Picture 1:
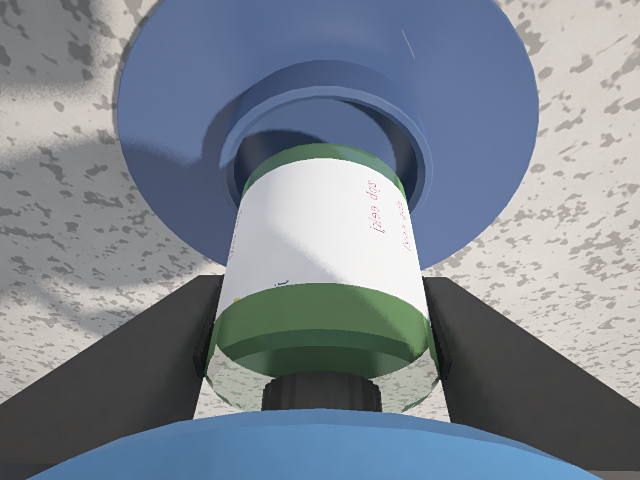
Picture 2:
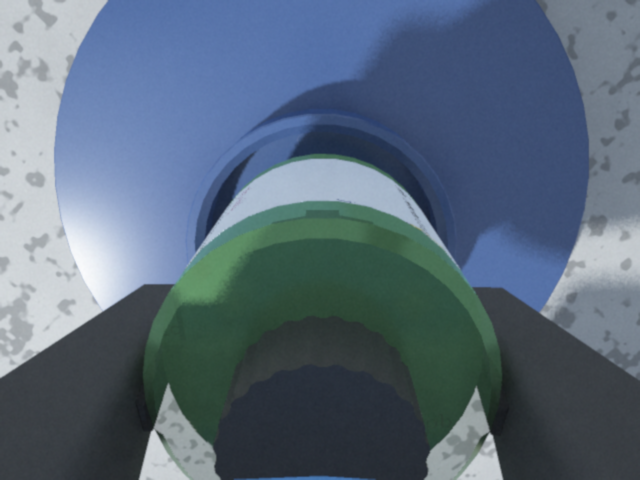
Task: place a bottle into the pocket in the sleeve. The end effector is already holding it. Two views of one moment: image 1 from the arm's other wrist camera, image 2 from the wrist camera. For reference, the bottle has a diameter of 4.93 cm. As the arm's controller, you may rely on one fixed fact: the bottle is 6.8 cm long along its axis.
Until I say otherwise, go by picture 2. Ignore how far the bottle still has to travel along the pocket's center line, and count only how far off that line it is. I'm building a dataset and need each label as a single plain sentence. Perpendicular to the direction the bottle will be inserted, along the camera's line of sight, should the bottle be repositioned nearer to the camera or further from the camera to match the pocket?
It should be repositioned further from the camera.
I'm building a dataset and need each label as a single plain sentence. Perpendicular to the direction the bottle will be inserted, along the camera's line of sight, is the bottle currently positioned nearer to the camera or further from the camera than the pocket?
It is positioned nearer to the camera.
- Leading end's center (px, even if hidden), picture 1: (323, 207)
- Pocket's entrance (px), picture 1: (325, 187)
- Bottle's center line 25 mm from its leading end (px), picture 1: (322, 273)
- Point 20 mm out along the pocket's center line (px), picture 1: (325, 234)
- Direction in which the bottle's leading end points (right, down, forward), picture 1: [0.01, -0.76, 0.65]
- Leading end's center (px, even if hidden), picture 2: (323, 258)
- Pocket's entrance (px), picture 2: (321, 252)
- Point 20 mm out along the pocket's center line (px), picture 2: (320, 283)
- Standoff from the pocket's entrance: 7.8 mm
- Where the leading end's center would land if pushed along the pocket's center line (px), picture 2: (323, 248)
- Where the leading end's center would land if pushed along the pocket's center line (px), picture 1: (323, 190)
